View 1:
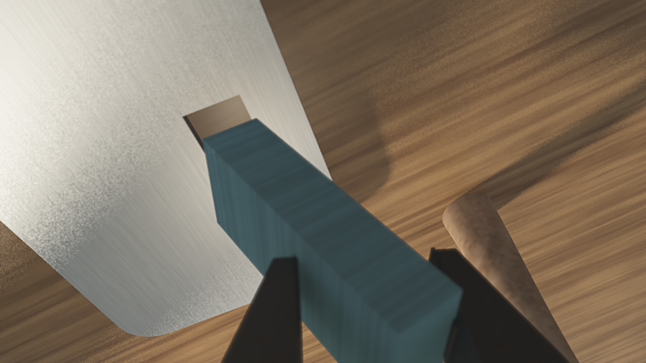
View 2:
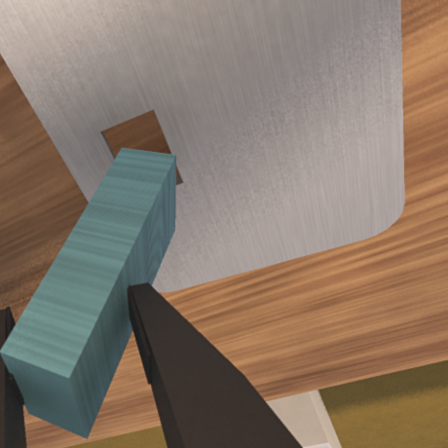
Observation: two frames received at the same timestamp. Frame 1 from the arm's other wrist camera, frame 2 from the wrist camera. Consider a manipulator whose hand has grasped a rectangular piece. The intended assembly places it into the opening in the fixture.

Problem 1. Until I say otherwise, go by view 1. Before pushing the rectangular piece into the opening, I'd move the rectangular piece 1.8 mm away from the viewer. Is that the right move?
No. Swing the rectangular piece's back end 25° to the left, pivoting on its leading end. Twist it 18° anticlockwise, as seen from its back end. Then make that move, and slide it straight in.
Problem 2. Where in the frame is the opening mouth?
(232, 145)
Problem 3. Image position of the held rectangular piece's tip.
(236, 172)
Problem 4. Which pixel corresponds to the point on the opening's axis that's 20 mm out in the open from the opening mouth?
(238, 187)
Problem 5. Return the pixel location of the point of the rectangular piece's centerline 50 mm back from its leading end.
(345, 281)
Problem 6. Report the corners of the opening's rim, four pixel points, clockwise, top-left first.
(182, 116), (239, 94), (277, 170), (227, 189)
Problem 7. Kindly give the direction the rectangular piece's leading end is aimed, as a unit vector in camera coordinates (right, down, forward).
[-0.60, -0.51, 0.61]
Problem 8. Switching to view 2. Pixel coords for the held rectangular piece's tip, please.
(149, 190)
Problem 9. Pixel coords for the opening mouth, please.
(143, 158)
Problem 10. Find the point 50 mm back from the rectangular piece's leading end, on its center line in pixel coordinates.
(88, 314)
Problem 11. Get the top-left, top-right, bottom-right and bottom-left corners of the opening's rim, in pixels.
(100, 131), (153, 109), (183, 182), (134, 200)
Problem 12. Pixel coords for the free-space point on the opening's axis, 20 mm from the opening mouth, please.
(150, 195)
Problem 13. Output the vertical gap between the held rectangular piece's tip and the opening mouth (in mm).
15.3 mm
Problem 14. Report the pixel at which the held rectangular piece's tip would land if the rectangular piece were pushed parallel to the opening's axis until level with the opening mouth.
(144, 162)
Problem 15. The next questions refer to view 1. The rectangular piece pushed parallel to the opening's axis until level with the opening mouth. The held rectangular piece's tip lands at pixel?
(231, 140)
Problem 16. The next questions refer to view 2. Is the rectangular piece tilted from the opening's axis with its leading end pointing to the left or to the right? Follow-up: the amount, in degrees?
Right, 25°
